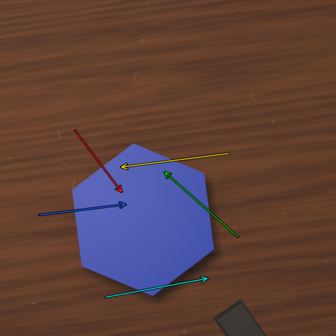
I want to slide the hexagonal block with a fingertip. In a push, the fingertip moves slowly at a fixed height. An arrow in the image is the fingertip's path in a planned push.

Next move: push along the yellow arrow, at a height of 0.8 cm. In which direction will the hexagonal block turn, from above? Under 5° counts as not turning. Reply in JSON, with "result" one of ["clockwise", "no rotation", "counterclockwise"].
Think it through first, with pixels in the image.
The push goes from [228, 153] to [121, 167].
In the image, it goes mostly left.
The center of mass is at [142, 219].
The push's line passes above the center of mass.
Pushing left, above the center of mass, turns it counterclockwise.
Answer: {"result": "counterclockwise"}
